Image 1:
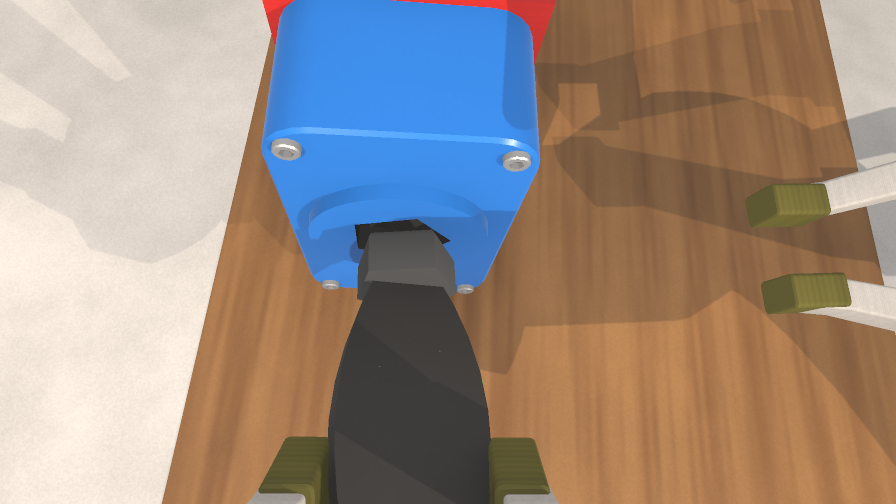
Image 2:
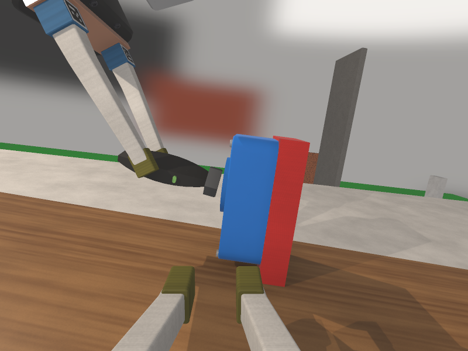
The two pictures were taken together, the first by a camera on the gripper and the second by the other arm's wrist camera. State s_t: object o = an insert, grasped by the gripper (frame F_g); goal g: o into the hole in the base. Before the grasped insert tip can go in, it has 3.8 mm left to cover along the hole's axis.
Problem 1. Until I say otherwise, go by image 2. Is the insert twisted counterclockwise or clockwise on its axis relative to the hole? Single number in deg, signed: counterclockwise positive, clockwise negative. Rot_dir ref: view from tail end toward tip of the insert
-12

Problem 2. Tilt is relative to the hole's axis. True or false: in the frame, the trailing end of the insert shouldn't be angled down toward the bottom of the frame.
False

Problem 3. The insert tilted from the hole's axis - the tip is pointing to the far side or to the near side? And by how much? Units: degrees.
Far side, 5 degrees

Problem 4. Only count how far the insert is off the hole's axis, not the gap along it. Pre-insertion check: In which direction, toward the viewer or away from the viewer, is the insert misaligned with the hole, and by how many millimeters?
Toward the viewer, 1.7 mm

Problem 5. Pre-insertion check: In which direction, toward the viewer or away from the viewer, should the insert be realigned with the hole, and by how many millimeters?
Away from the viewer, 1.7 mm
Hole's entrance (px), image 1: (399, 238)
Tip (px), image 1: (404, 252)
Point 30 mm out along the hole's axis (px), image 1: (394, 364)
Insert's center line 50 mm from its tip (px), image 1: (409, 477)
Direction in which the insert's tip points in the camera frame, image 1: [-0.06, -0.87, 0.50]
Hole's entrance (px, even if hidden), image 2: (224, 184)
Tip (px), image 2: (219, 182)
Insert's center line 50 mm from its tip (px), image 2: (156, 164)
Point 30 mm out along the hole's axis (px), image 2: (186, 179)
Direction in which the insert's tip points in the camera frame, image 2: [0.96, 0.27, 0.04]
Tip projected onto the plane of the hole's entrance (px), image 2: (224, 183)
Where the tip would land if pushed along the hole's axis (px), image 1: (405, 237)

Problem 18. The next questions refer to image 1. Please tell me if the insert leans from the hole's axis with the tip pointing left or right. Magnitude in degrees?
Left, 3 degrees

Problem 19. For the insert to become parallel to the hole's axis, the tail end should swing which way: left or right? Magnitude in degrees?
Left, 3 degrees
